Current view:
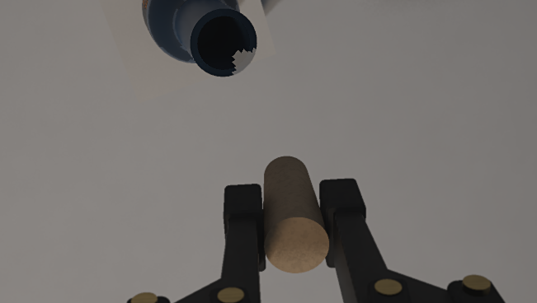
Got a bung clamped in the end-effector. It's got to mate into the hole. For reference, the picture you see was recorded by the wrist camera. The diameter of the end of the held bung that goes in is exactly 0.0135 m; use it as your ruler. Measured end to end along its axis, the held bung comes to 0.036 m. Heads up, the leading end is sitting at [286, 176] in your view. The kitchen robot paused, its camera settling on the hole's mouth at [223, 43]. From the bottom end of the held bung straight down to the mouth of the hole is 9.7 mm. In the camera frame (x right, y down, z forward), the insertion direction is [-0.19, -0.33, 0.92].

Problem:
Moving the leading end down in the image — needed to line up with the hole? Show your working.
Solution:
Leading end at [286, 176], hole at [223, 43]
Gap along the axis ≈ 9.7 mm
Pushed straight in, it lands at [277, 164]
Its miss has a component of 123.7 px down in the image
Scale that way ≈ 3.58 px/mm
Offset = 123.7 / 3.58 = 34.6 mm
Final answer: no
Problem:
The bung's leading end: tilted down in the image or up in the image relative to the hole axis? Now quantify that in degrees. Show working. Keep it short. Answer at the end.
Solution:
Leading end at [286, 176]
30 mm back along its center line: [294, 231]
If it were straight, that would be at [320, 220]
The difference has a component of 10.0 px down in the image
At about 4.0 px/mm, that's 10.0 / 4.0 = 2.5 mm
Its rear end leans asin(2.5 / 30) = 5° that way, so its leading end points up in the image
Final answer: up, 5°
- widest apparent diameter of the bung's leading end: 44 px
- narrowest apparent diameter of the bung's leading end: 40 px
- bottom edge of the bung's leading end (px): [285, 195]
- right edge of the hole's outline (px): [250, 42]
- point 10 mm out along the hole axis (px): [230, 49]
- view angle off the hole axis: 13°
